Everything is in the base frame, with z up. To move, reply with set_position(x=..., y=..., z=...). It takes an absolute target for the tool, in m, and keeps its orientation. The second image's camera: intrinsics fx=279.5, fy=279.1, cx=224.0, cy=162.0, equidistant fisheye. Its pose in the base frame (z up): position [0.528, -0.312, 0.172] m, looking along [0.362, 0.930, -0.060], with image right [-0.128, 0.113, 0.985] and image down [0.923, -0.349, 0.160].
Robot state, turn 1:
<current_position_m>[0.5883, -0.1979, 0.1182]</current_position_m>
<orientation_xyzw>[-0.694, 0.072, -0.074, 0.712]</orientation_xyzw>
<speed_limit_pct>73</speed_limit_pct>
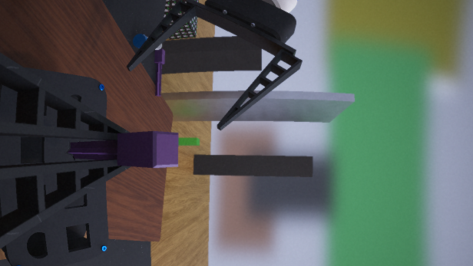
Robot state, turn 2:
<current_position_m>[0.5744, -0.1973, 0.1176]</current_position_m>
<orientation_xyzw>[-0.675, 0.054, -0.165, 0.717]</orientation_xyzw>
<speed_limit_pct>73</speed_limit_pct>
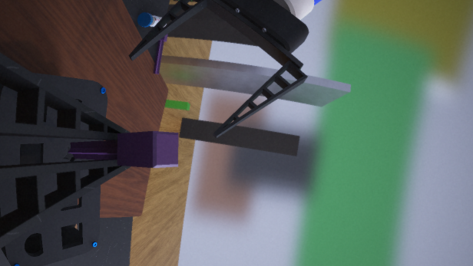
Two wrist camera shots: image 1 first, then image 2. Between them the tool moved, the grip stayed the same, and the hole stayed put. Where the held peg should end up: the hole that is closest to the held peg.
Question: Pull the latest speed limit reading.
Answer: 73%
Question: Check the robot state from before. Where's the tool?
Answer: [0.5744, -0.1973, 0.1176]
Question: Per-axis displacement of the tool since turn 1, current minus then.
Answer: [-0.0139, 0.0006, -0.0006]
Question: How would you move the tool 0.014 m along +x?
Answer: set_position(x=0.5884, y=-0.1973, z=0.1176)
